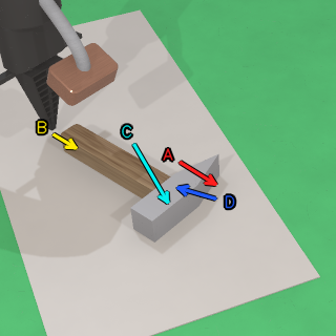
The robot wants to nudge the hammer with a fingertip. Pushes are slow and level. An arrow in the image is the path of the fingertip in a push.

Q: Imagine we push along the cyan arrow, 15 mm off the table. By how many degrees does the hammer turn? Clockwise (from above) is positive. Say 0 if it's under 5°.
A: -24
